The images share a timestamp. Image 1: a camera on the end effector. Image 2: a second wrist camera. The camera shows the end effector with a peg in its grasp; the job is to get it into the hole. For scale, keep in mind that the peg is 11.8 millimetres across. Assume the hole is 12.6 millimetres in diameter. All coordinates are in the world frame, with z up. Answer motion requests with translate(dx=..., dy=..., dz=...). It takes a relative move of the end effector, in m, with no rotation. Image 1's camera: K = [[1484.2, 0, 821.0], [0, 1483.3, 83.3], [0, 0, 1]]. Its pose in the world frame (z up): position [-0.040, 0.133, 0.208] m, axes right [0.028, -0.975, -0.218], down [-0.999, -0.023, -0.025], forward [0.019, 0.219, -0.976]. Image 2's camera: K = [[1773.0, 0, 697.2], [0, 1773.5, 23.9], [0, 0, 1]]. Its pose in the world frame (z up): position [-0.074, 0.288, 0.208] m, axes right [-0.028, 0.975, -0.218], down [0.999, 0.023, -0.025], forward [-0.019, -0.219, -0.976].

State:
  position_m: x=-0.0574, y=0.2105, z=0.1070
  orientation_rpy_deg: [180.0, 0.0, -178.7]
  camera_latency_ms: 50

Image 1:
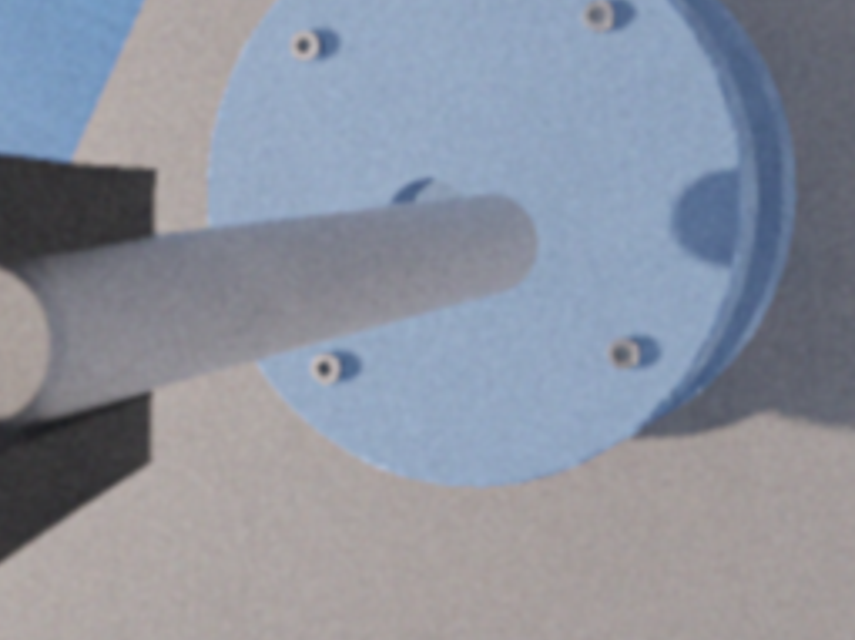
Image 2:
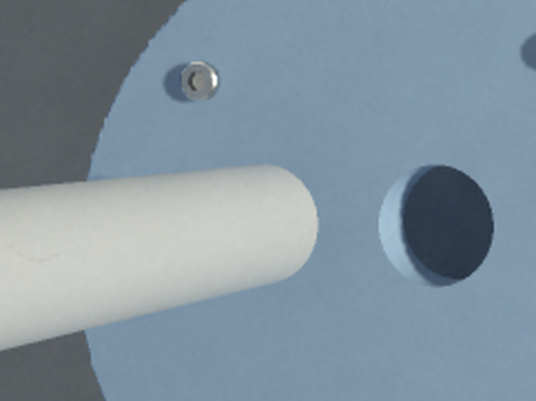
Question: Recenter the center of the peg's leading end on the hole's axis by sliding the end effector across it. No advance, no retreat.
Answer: translate(dx=0.0005, dy=0.0139, dz=0.0000)

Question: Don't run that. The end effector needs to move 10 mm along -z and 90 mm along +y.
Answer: translate(dx=0.0000, dy=0.0900, dz=-0.0100)
